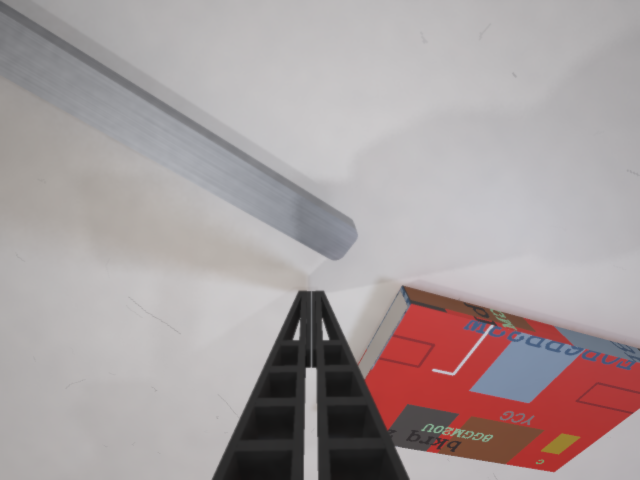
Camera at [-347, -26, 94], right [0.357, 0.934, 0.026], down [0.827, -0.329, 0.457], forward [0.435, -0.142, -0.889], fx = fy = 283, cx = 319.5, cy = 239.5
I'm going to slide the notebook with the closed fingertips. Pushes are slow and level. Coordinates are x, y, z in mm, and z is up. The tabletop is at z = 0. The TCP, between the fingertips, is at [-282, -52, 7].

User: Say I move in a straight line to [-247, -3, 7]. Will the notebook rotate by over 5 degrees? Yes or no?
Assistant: Yes
